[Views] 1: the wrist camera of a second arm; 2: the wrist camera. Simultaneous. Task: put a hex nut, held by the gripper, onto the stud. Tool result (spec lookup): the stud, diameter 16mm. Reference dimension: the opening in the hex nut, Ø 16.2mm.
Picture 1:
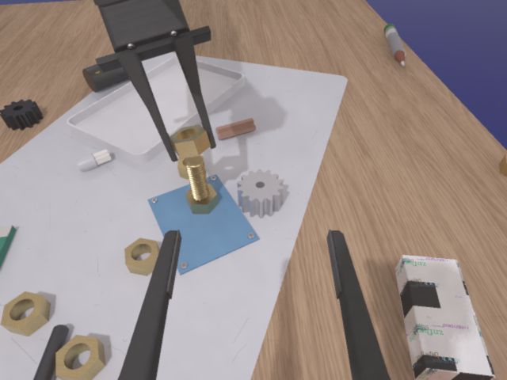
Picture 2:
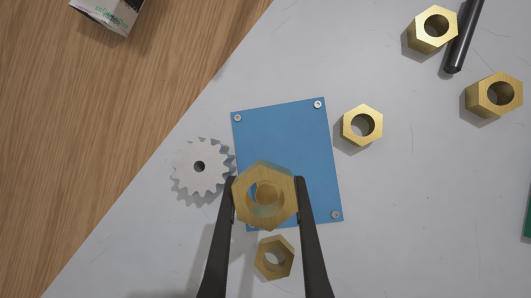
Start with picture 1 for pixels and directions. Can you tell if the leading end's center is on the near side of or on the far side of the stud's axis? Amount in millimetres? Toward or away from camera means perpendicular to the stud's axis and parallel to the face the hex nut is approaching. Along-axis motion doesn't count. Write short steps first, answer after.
Leading end at (192, 148), stud at (194, 160)
Gap along the axis ≈ 16.7 mm
Pushed straight on, it lands at (196, 164)
Its miss has a component of 4.5 px to the near side
Scale that way ≈ 0.79 px/mm
Offset = 4.5 / 0.79 = 5.7 mm
=> 5.7 mm to the near side
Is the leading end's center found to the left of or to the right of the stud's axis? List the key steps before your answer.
Leading end at (192, 148), stud at (194, 160)
Gap along the axis ≈ 16.7 mm
Pushed straight on, it lands at (196, 164)
Its miss has a component of 1.0 px right
Scale that way ≈ 1.22 px/mm
Offset = 1.0 / 1.22 = 0.8 mm
=> right
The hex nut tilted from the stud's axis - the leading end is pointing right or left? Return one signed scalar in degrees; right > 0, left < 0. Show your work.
Leading end at (192, 148)
10 mm back along its center line: (188, 137)
If it were straight, that would be at (190, 138)
The difference has a component of 1.8 px left
At about 1.32 px/mm, that's 1.8 / 1.32 = 1.4 mm
Its rear end leans asin(1.4 / 10) = 8° that way, so its leading end points right
=> 8
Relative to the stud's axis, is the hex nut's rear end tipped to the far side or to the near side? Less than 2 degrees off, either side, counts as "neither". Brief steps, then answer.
If it were straight, the hex nut would be seen about 52° from end-on
It's seen about 63° from end-on
Its rear end leans 63 - 52 = 11° to the far side, so its leading end points to the near side
=> far side
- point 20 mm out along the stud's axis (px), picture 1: (190, 141)
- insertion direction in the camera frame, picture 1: [0.03, 0.69, 0.72]
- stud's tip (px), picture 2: (269, 195)
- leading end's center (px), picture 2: (265, 188)
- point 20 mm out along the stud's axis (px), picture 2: (264, 202)
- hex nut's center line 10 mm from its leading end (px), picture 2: (264, 196)
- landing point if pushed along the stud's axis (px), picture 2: (268, 185)
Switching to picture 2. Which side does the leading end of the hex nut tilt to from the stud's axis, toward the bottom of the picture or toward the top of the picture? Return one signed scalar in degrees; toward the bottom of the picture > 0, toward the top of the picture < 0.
-12
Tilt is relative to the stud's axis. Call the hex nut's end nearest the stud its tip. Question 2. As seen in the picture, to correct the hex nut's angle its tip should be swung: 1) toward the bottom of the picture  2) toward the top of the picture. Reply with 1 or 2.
1
